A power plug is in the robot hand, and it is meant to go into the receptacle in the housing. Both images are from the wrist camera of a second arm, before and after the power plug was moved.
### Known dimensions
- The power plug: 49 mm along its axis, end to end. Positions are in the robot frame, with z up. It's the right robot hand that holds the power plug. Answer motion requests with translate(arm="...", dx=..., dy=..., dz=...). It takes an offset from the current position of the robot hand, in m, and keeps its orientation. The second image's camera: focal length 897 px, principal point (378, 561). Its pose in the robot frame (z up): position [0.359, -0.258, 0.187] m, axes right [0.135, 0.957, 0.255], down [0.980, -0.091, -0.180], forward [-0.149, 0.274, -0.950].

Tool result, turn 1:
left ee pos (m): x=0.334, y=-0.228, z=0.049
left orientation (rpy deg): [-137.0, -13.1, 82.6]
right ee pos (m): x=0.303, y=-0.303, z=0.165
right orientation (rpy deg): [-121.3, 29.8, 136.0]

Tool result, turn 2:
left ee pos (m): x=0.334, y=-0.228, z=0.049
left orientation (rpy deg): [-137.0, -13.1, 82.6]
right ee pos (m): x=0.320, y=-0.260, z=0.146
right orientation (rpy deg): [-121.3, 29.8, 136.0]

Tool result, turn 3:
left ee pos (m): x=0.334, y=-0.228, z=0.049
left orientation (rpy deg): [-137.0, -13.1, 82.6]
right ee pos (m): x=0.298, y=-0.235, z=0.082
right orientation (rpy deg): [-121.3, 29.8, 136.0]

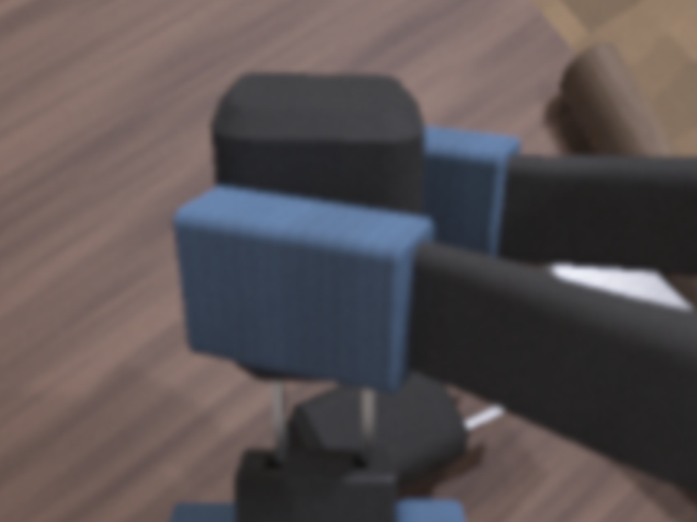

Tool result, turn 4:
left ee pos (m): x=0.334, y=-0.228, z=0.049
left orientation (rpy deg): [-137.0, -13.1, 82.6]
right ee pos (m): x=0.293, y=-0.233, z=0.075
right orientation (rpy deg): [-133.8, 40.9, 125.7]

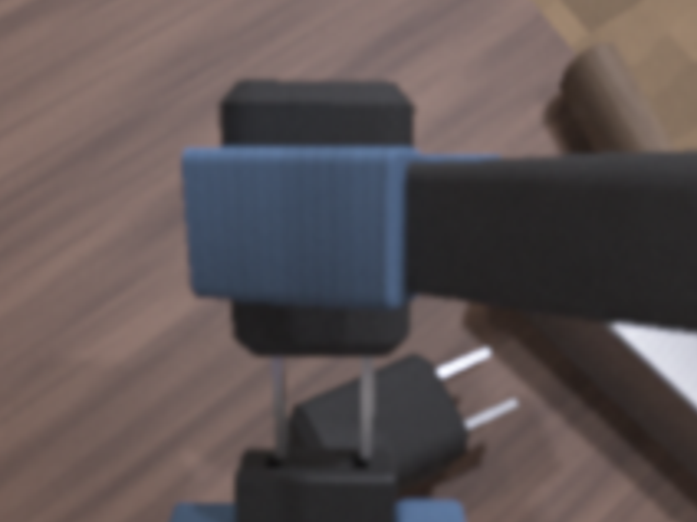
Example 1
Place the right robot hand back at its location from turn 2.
translate(arm="right", dx=0.027, dy=-0.027, dz=0.071)
